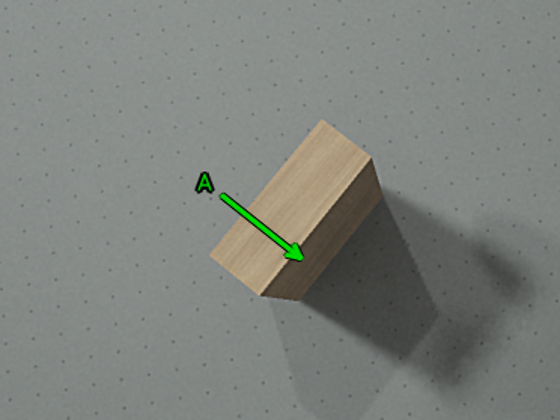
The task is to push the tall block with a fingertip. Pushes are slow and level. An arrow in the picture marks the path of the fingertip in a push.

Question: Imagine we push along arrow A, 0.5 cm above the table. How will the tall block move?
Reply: It slides, and turns counterclockwise by about 15° (seen from above).
